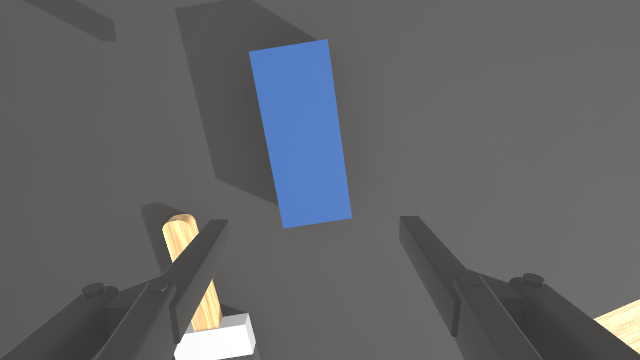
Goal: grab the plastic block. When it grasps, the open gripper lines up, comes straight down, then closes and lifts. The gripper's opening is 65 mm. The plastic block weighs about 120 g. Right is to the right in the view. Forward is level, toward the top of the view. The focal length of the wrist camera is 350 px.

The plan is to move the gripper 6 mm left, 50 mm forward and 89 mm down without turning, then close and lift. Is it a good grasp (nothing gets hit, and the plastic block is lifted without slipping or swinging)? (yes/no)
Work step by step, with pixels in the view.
Open fingertips: [247, 90] and [357, 89]
Their height above the table: 14 mm
Way in: clear.
The fingers overlap it by 18 mm from their tips.
Width at the pads: 42 mm
Once gripped, the pads press on it about 5° from head-on.
Weight: about 120 g
Center of mass: [304, 136], 27 mm horizontally from the middle of where it's gripped
The pads can hold that.
Answer: yes

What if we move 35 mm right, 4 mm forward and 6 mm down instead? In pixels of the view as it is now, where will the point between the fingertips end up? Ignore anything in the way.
[403, 213]

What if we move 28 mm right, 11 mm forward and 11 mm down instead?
[384, 194]

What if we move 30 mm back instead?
[315, 297]

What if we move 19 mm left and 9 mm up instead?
[261, 240]
